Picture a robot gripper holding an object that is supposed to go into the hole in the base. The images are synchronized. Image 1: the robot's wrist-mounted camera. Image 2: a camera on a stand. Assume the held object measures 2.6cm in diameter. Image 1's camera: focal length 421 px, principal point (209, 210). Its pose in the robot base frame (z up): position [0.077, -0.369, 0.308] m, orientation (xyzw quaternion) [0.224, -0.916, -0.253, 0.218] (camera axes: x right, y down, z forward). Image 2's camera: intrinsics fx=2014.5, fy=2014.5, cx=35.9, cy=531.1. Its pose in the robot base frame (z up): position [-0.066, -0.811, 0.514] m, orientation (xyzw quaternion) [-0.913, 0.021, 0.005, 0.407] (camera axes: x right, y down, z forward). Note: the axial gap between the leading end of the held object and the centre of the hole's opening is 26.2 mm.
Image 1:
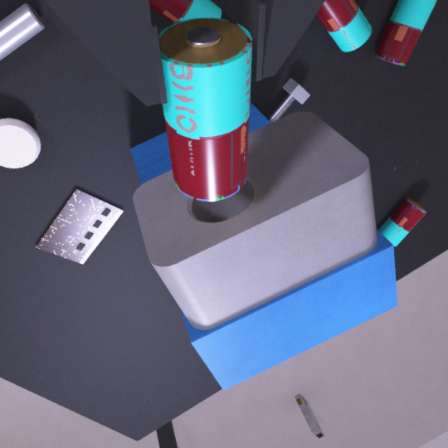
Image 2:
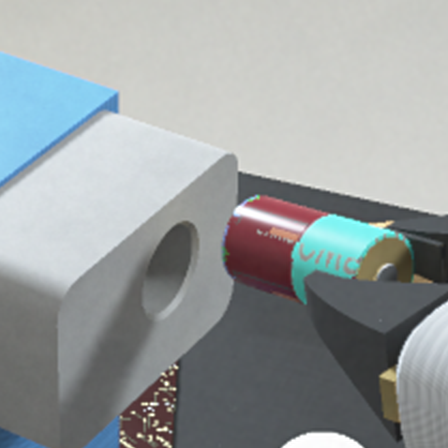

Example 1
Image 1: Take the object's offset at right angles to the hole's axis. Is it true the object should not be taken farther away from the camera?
No
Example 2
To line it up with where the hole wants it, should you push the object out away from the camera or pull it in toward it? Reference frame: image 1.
Push out
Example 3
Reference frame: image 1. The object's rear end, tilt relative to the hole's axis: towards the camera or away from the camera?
towards
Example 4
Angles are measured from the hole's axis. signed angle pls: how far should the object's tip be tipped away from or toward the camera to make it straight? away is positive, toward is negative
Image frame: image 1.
-12°
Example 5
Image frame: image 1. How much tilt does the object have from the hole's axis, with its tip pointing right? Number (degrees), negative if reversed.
-14
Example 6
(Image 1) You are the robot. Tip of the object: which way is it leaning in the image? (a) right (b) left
b
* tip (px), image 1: (210, 174)
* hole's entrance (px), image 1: (221, 196)
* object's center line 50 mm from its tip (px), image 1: (202, 39)
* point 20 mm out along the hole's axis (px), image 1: (206, 159)
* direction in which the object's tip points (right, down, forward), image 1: [0.04, 0.65, 0.76]
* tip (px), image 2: (252, 239)
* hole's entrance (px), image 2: (171, 271)
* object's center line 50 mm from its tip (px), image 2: (383, 279)
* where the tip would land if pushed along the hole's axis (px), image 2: (176, 212)
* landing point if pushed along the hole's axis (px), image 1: (231, 225)
